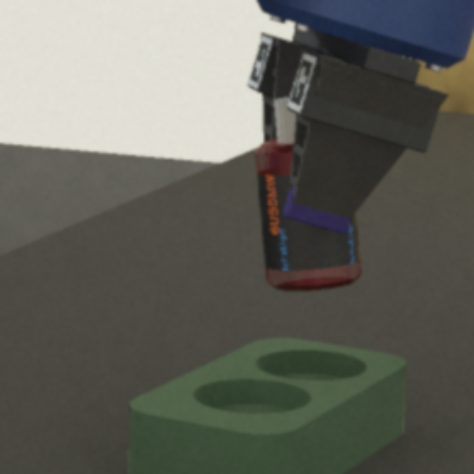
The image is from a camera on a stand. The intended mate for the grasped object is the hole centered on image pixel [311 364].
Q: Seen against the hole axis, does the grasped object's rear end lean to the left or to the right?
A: left
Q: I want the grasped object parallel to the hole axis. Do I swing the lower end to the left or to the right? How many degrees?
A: 7° left
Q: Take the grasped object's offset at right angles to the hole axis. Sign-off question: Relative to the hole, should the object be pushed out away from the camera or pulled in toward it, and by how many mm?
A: Out away from the camera, 24.4 mm
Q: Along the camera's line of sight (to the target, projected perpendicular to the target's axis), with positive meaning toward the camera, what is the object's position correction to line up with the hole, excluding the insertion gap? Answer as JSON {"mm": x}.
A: {"mm": -24.4}
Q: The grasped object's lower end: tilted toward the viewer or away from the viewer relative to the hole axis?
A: toward
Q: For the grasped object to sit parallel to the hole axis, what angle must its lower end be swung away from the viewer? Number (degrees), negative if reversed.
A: 4
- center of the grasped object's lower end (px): [314, 284]
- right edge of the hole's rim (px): [367, 367]
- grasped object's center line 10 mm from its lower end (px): [311, 249]
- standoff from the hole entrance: 30.4 mm
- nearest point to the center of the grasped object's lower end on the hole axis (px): [314, 264]
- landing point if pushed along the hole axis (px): [311, 388]
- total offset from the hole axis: 24.4 mm
